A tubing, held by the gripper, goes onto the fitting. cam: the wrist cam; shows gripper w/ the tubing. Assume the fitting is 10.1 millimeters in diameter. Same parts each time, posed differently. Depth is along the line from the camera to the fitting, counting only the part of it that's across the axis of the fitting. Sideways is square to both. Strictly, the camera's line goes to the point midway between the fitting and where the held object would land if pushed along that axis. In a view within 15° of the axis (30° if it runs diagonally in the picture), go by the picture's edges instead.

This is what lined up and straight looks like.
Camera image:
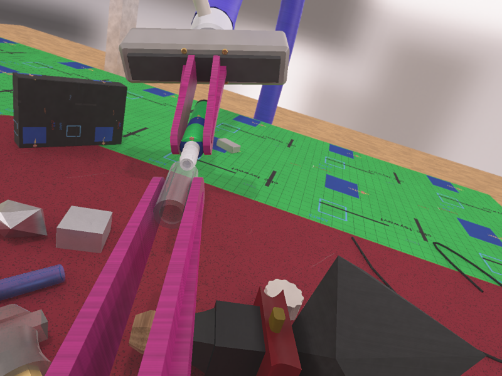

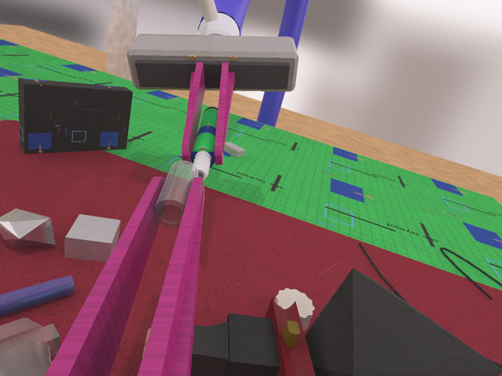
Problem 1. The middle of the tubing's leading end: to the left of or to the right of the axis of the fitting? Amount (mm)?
8.3 mm left
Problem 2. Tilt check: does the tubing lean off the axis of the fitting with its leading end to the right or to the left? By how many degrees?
0 deg
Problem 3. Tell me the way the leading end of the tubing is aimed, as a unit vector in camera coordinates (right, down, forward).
[-0.02, -0.50, 0.87]

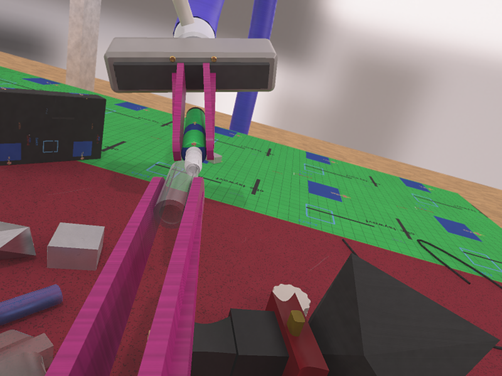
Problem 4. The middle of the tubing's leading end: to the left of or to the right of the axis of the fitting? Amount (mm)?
4.7 mm left
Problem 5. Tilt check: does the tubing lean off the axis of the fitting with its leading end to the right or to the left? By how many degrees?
6 deg right
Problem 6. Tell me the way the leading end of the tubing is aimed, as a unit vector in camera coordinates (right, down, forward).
[-0.02, -0.50, 0.87]

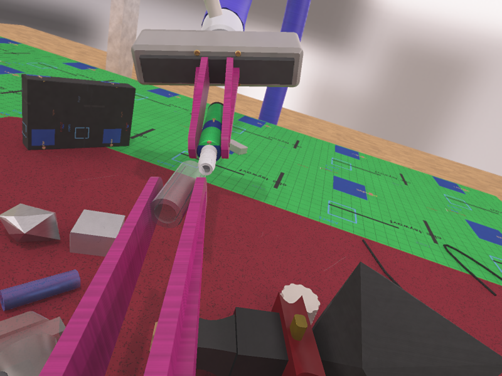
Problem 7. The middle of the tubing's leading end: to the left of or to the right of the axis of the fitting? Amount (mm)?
6.9 mm left
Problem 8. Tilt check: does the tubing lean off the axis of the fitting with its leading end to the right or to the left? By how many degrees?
10 deg right
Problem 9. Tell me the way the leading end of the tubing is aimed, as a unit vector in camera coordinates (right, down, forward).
[0.15, -0.48, 0.86]
